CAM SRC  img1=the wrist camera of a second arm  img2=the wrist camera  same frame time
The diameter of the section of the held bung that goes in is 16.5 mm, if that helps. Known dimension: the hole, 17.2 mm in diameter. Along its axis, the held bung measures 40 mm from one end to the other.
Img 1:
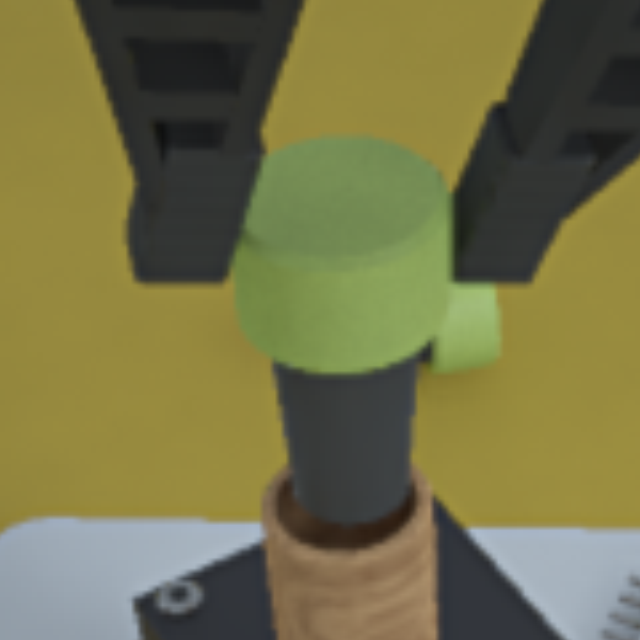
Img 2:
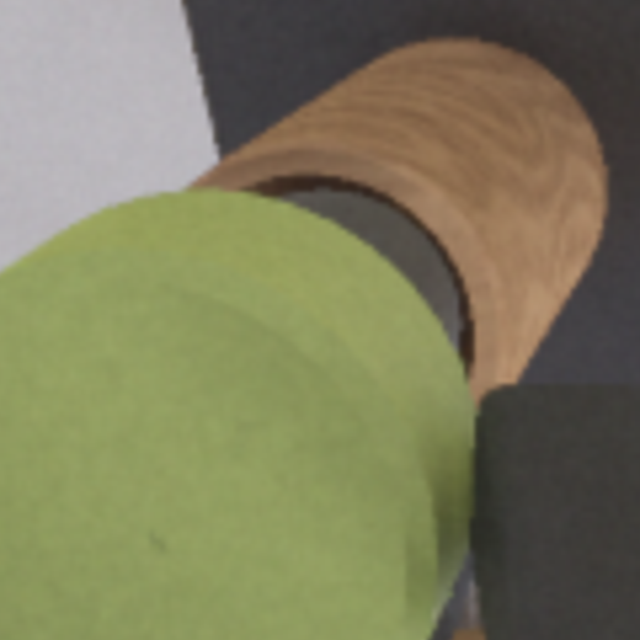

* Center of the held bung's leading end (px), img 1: (351, 483)
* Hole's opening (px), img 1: (345, 500)
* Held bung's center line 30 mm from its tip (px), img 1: (341, 273)
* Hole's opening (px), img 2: (312, 336)
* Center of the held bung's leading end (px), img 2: (327, 322)
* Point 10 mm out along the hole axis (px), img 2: (267, 382)
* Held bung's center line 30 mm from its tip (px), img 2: (190, 483)
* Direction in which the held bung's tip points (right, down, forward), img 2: [0.25, -0.27, 0.93]
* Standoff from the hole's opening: 1.4 mm
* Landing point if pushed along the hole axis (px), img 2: (332, 316)
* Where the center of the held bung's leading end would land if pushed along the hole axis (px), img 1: (351, 492)
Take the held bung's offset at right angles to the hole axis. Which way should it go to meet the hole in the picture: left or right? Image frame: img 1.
Left
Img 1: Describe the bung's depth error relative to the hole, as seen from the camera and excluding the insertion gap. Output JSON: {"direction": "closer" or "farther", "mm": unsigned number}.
{"direction": "farther", "mm": 1.3}
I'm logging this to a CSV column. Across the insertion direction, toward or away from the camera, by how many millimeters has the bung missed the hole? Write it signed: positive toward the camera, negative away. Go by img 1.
-1.3
